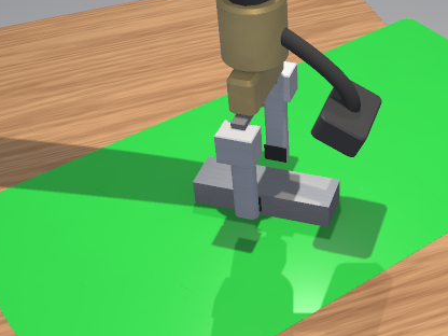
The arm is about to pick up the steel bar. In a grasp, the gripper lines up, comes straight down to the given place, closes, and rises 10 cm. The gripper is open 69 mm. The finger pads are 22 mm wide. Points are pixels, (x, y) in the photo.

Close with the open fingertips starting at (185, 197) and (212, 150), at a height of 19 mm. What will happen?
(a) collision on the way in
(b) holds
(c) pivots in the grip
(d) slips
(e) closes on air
c
